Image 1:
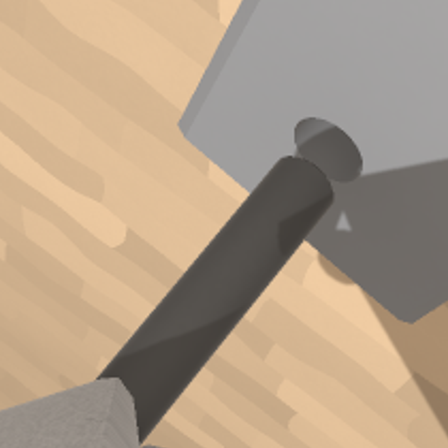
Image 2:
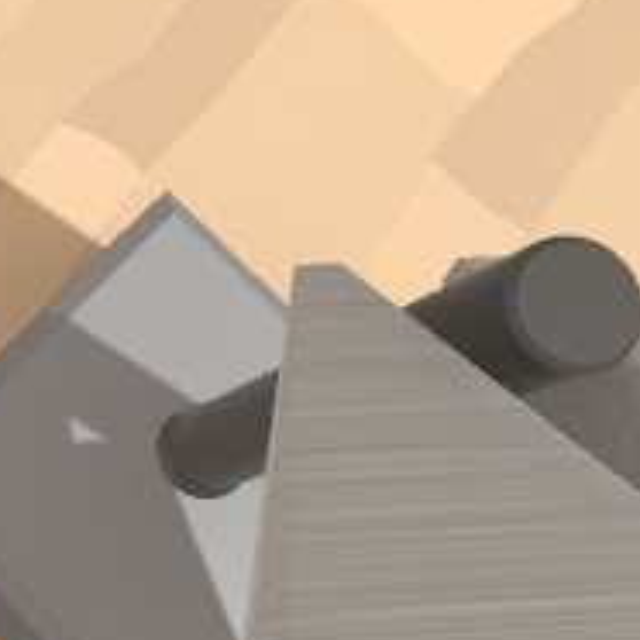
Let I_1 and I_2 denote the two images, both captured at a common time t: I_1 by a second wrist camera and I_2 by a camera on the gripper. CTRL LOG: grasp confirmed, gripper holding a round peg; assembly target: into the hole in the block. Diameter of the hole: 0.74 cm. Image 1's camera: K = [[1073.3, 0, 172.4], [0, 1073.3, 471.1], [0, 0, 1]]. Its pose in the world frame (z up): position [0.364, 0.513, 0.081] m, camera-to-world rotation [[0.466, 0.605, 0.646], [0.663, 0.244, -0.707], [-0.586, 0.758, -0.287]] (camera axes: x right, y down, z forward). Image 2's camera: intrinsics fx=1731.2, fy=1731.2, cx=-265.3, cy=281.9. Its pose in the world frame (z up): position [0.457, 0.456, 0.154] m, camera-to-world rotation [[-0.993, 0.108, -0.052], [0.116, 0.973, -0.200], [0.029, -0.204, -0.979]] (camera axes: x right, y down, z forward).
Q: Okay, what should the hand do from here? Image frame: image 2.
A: It's lined up and straight, so push it straight in.
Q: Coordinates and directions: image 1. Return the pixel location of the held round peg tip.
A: x=306, y=181
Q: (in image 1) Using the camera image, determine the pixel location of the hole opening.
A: x=327, y=150
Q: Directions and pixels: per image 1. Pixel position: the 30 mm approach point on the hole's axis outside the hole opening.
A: x=131, y=393
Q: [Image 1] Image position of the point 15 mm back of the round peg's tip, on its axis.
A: x=210, y=299
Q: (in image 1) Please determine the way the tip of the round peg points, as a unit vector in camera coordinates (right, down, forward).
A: [0.59, -0.76, 0.28]
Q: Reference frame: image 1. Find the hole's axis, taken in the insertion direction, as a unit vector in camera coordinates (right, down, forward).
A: [0.59, -0.76, 0.29]
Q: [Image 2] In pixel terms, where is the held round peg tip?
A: x=214, y=446
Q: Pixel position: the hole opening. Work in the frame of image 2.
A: x=204, y=451
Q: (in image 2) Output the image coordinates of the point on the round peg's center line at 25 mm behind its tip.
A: x=338, y=397
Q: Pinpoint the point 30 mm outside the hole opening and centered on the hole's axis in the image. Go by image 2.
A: x=351, y=396
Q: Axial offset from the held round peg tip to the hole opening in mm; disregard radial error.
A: 3.7 mm
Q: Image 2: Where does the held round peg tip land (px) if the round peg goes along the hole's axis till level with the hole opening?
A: x=200, y=451
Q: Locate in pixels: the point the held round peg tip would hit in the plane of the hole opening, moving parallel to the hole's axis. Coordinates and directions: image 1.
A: x=329, y=153
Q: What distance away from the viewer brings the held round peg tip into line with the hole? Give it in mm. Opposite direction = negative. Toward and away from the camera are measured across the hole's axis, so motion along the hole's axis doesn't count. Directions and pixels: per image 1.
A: -0.2
